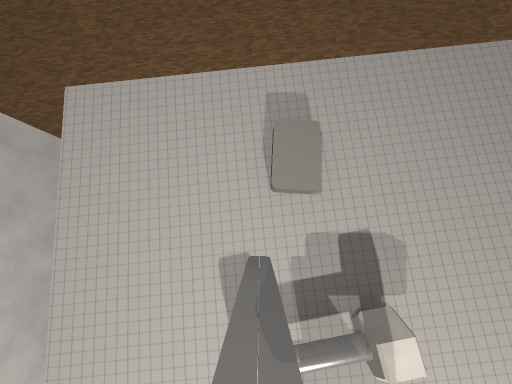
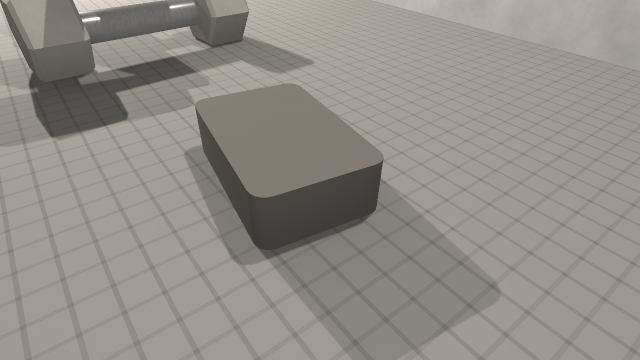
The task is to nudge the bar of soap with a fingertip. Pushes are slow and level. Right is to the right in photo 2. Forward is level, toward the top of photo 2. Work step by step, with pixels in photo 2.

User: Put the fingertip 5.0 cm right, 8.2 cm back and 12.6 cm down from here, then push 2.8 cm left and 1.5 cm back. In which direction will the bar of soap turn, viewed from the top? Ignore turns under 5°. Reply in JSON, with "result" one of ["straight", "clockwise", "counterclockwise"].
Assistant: Center of mass: (280, 151)
Path: (344, 112) to (294, 123)
Looking along the push, its line passes 1.6 cm right of the center of mass.
Pushing on the right turns it counterclockwise.
Answer: {"result": "counterclockwise"}
